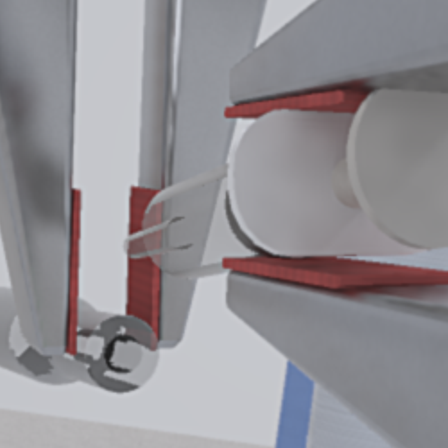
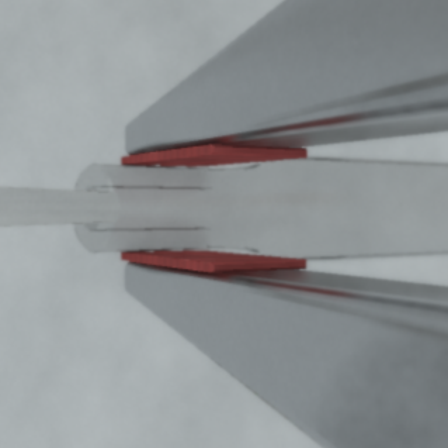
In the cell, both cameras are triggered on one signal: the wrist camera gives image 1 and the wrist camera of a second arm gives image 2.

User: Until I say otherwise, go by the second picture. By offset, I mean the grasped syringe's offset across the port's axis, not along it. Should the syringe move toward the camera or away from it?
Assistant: away

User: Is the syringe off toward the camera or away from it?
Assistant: toward

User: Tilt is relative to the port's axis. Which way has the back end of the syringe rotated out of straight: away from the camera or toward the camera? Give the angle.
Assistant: Toward the camera, 5°

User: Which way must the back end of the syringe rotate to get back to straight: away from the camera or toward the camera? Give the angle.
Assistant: Away from the camera, 5°
